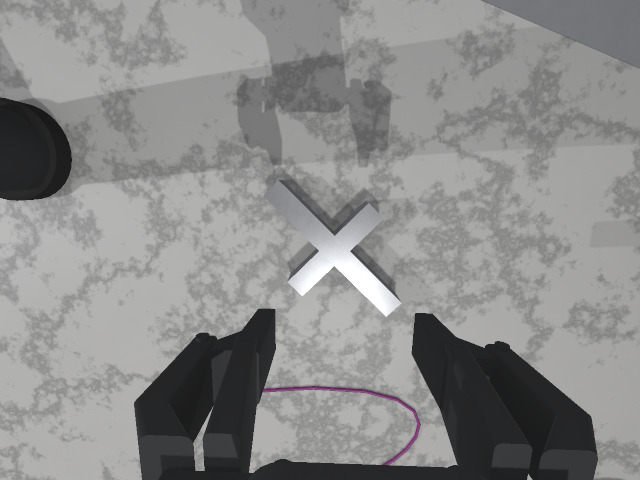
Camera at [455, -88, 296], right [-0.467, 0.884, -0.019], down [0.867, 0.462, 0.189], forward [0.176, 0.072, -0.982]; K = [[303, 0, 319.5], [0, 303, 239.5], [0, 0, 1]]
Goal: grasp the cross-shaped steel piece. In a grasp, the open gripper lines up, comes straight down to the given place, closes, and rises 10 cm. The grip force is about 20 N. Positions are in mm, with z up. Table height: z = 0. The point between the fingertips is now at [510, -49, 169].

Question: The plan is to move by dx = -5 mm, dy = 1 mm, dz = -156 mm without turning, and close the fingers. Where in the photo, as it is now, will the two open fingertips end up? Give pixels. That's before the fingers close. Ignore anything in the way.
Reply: [305, 247] and [370, 249]

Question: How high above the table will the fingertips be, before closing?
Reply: 13 mm

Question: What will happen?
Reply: It's held firmly, and lifts cleanly.

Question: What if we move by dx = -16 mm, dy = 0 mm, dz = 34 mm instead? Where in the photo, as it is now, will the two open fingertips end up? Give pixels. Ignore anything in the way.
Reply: [280, 339] and [468, 345]

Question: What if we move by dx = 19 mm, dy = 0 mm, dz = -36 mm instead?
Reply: [270, 327] and [377, 330]

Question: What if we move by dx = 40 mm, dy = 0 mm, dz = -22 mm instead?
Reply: [250, 369] and [363, 373]

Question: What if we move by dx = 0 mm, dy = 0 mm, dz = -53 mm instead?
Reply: [289, 289] and [388, 291]

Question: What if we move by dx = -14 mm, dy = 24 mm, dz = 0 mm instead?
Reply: [337, 327] and [476, 331]

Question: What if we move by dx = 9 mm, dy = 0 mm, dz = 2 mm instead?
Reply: [266, 347] and [404, 351]

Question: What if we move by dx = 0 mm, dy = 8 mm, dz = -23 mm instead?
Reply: [297, 316] and [415, 319]

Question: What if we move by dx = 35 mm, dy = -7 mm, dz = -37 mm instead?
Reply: [250, 342] and [355, 345]
